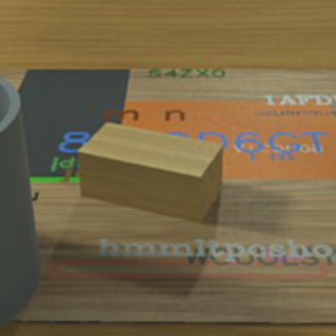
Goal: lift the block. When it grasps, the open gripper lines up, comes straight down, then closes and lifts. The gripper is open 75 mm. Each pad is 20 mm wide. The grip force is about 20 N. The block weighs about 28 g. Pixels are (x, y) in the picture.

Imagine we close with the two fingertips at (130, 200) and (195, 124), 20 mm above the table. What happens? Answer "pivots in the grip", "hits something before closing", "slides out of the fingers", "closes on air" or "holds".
holds
